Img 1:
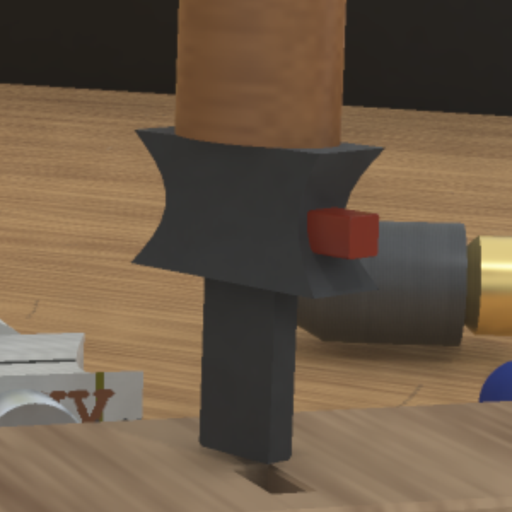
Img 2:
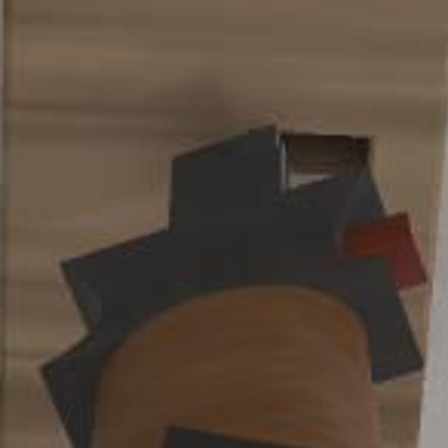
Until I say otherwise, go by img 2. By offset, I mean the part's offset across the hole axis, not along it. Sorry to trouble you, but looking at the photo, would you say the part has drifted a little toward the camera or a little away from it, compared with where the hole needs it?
toward
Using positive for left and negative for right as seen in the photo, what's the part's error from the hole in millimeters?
+7 mm
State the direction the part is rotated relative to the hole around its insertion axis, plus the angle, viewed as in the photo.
counterclockwise, 22.2°
